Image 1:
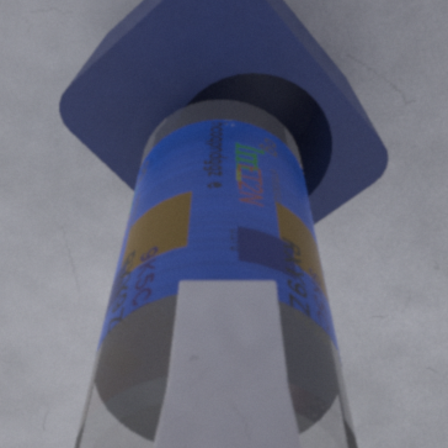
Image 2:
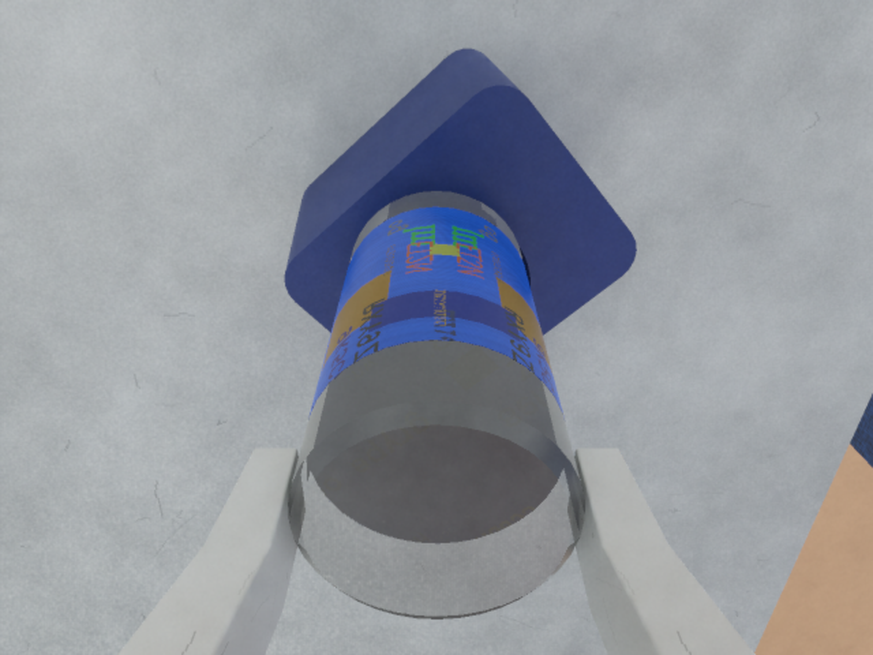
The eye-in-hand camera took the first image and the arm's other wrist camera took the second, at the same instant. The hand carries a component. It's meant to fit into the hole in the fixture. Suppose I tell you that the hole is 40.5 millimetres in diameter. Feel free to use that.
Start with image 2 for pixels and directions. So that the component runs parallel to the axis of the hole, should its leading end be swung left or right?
Left
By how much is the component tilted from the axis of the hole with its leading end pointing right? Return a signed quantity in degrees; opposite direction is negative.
+5.3
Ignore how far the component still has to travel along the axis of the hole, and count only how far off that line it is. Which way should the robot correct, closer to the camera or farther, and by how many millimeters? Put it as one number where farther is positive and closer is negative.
+8.2 mm
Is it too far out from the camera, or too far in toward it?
Too far in toward the camera, 8.2 mm.
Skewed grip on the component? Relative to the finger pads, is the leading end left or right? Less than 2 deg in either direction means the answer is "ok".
ok
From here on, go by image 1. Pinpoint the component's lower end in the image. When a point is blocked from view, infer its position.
x=221, y=167
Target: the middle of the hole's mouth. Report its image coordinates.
x=252, y=150
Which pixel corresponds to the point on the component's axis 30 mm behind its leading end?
x=220, y=245
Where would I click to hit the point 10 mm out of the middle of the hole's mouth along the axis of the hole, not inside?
x=253, y=168
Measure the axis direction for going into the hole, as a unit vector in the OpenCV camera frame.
[0.00, -0.43, 0.90]
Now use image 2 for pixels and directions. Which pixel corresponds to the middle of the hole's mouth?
x=447, y=292
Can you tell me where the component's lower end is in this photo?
x=436, y=270
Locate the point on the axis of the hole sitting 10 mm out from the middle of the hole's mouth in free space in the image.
x=452, y=312
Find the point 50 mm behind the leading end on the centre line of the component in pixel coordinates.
x=436, y=400
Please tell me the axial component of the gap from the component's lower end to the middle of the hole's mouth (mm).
3.6 mm
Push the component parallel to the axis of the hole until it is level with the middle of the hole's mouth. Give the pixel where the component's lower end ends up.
x=435, y=263
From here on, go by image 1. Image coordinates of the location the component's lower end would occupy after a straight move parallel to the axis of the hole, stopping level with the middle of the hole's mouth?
x=221, y=160
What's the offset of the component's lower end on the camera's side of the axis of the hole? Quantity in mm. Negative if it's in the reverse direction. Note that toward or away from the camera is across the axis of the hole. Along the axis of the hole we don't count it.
-2.7
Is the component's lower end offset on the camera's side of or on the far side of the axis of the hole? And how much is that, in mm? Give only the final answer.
Far side, 2.7 mm
